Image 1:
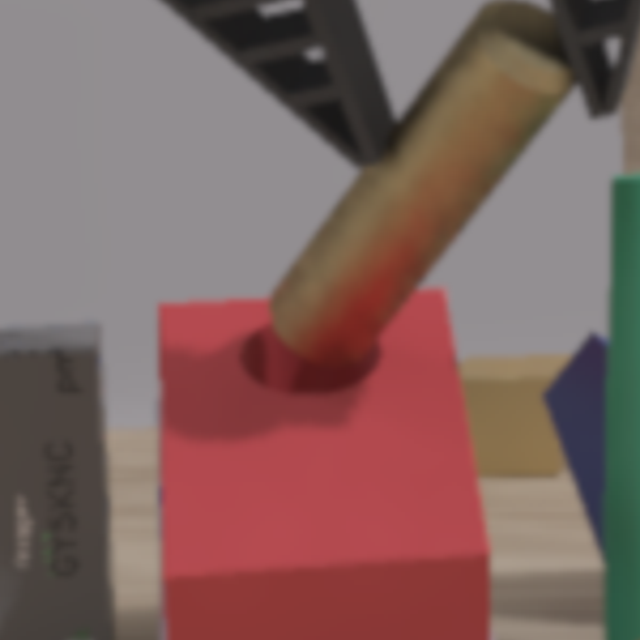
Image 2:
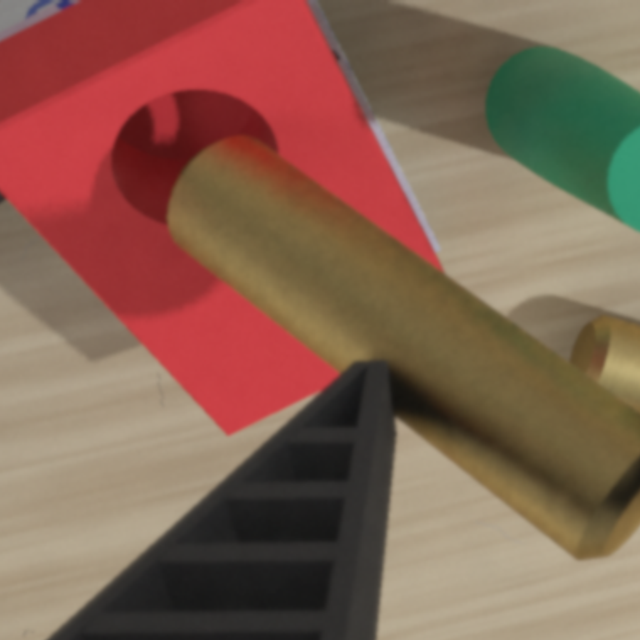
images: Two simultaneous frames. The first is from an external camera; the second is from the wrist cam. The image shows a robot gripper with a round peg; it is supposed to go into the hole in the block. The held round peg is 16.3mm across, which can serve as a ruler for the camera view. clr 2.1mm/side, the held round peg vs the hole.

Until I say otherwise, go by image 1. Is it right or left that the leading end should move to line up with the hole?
left

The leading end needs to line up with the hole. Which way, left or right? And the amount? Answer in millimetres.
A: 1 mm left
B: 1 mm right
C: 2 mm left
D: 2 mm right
A

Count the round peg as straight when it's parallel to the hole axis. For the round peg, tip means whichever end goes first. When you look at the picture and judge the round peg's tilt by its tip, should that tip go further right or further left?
The tip should go further right.

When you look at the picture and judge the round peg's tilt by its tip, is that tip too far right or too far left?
The tip is too far left.

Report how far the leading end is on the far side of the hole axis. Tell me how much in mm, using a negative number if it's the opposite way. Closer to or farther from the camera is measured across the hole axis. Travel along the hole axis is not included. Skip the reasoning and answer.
-1

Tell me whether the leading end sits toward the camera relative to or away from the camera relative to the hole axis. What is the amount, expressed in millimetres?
toward, 1 mm

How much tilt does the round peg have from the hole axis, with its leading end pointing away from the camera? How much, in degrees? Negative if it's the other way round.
16

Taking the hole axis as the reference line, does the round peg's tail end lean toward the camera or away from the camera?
toward
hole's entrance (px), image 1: (310, 353)
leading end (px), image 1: (314, 328)
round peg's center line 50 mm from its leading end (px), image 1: (478, 113)
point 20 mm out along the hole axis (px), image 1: (308, 238)
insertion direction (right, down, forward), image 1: [-0.05, 0.86, 0.51]
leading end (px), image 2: (211, 187)
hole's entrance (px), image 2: (197, 162)
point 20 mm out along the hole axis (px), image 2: (224, 262)
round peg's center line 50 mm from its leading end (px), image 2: (520, 419)
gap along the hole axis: 5 mm
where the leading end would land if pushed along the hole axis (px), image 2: (204, 164)
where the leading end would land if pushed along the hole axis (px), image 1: (315, 356)

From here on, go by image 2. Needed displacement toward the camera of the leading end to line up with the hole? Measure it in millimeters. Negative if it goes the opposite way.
1

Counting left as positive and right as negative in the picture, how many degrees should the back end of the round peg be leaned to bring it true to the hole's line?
30°

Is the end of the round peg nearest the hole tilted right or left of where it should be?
left
